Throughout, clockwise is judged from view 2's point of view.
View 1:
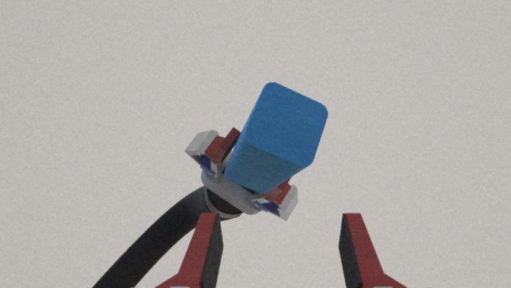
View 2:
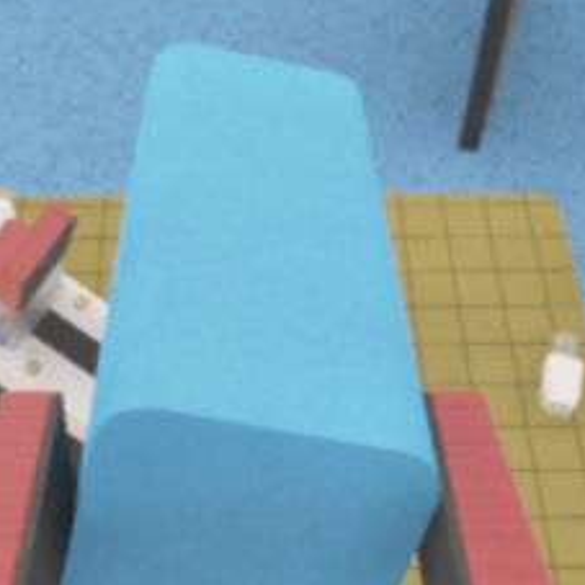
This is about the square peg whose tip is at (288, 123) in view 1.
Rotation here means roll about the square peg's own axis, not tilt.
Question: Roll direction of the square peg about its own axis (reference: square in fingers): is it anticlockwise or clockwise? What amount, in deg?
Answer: clockwise, 13°

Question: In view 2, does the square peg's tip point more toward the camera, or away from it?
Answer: away
